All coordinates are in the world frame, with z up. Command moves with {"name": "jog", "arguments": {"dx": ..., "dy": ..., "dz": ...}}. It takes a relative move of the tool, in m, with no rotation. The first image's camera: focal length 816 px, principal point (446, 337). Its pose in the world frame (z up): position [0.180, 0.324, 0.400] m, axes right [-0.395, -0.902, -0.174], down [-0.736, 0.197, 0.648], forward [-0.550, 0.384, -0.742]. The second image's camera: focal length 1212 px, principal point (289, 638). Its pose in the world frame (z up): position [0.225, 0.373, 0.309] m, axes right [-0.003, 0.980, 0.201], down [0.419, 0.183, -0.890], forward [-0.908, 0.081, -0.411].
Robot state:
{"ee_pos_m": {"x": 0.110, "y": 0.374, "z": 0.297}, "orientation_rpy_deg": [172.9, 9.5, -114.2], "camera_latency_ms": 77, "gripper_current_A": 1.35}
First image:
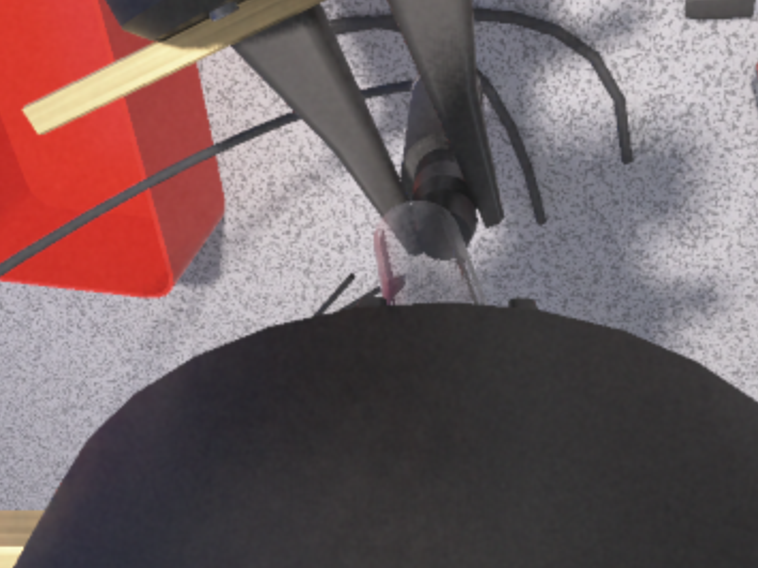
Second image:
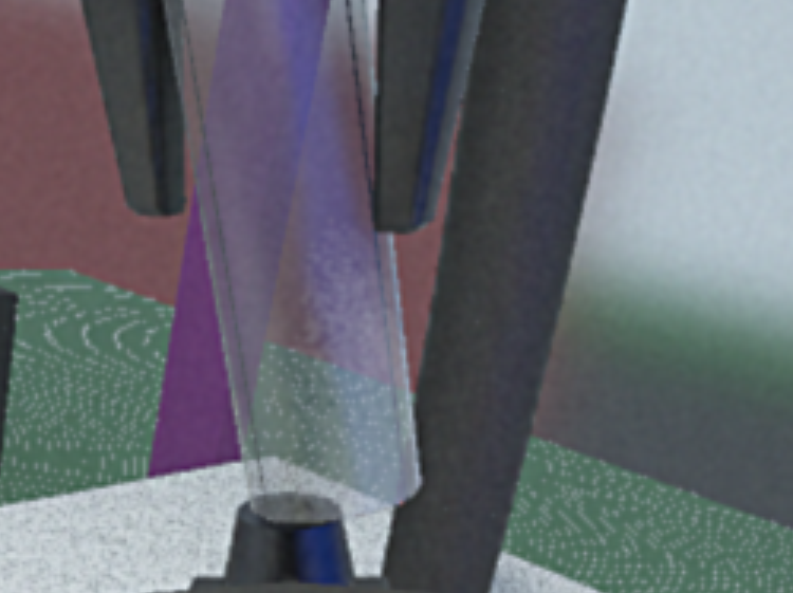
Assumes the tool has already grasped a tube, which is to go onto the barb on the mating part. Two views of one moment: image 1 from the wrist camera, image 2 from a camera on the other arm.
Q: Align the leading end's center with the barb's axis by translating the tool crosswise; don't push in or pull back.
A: {"name": "jog", "arguments": {"dx": -0.002, "dy": -0.004, "dz": -0.001}}

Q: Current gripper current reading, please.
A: 1.35 A
